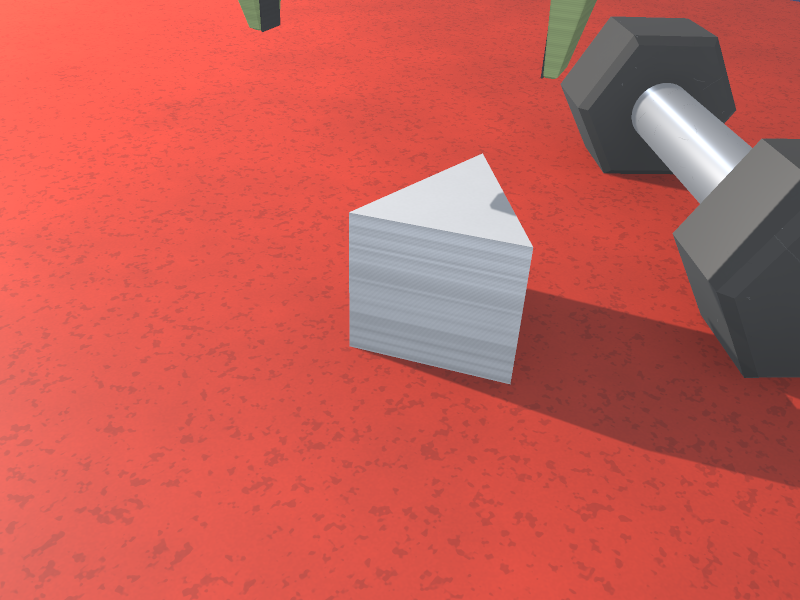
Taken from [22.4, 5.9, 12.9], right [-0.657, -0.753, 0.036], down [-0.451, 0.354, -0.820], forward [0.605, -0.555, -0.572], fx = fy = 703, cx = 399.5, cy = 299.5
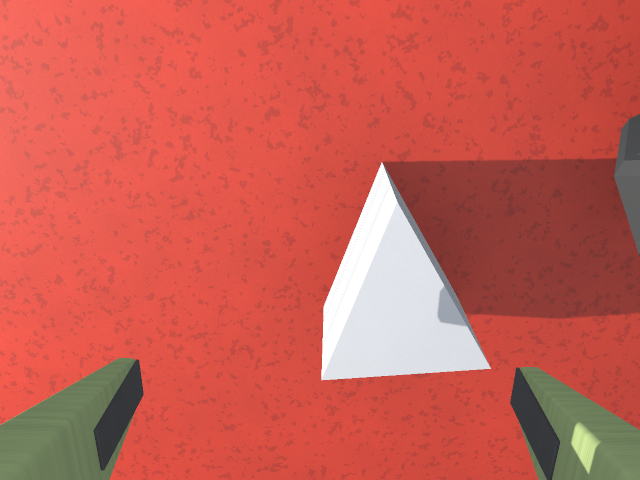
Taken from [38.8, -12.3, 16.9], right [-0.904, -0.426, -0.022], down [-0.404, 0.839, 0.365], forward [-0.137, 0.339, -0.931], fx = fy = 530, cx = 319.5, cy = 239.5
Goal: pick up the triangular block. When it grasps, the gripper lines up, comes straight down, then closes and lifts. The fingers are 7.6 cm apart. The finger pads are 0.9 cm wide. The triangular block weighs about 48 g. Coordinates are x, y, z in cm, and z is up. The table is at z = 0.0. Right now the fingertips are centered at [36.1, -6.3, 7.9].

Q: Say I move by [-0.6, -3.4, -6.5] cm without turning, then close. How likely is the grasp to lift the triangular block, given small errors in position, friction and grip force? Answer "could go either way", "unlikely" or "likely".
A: could go either way

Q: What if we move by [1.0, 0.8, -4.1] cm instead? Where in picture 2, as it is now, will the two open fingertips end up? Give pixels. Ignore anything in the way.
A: [147, 297] and [419, 302]

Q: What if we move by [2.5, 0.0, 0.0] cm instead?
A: [21, 330] and [403, 338]
